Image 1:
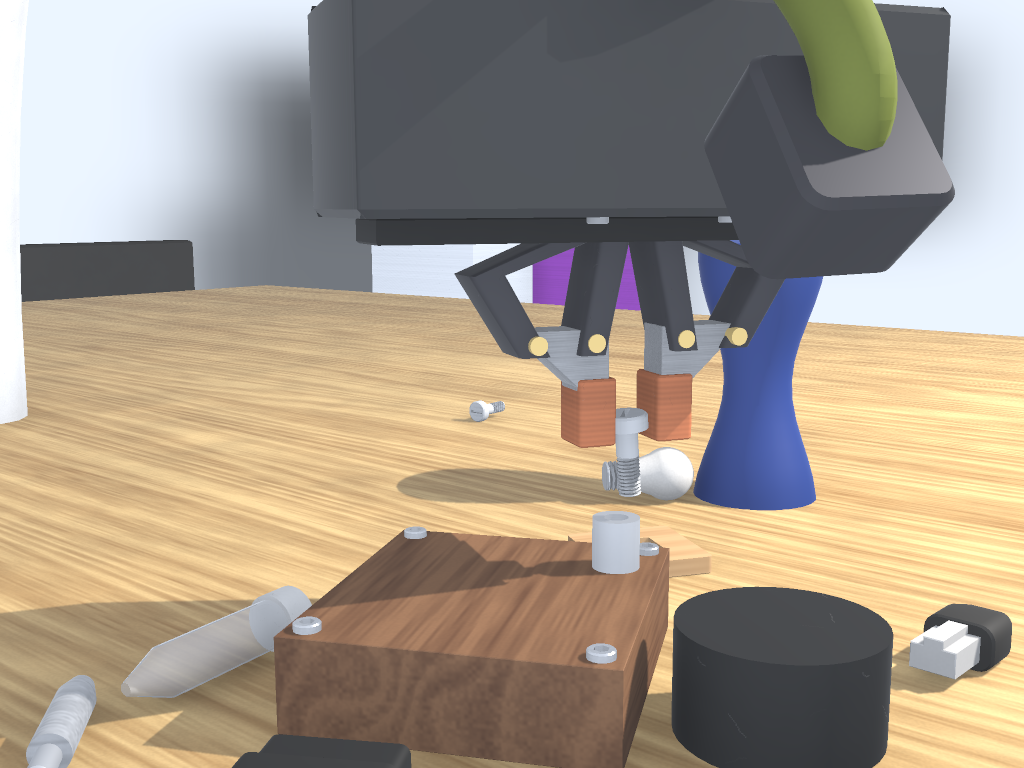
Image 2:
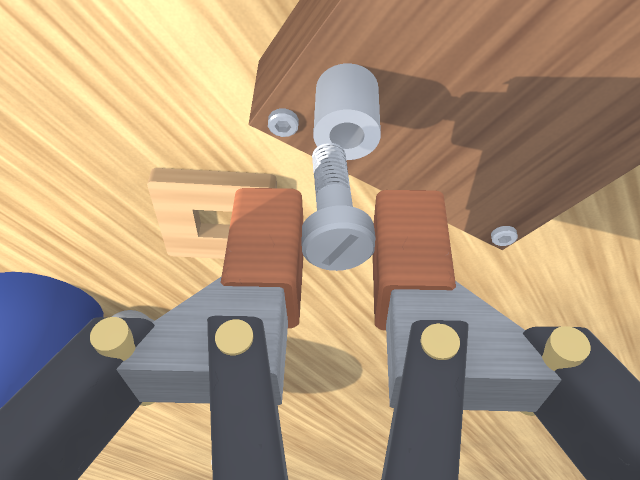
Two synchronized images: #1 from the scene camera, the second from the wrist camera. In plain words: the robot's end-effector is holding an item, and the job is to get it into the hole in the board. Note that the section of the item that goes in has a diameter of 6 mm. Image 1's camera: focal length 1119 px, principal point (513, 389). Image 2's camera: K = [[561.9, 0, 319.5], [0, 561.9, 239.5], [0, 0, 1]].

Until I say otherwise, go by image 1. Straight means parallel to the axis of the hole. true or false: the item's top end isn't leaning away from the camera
true
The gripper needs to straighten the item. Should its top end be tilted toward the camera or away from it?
away
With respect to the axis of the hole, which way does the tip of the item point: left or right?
Right
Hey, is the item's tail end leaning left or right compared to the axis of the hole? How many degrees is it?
Left, 4°
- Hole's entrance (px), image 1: (616, 517)
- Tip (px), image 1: (629, 493)
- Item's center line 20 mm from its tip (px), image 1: (625, 419)
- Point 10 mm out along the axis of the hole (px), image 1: (616, 479)
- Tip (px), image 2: (328, 154)
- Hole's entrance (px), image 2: (346, 136)
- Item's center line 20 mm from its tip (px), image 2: (338, 242)
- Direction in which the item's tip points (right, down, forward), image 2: [-0.07, -0.77, 0.64]
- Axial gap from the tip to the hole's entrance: 6.4 mm
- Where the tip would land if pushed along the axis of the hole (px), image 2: (329, 130)
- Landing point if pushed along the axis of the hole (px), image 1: (629, 517)
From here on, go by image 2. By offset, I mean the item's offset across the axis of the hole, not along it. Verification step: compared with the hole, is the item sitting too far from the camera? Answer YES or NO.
NO
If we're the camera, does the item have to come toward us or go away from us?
away from us
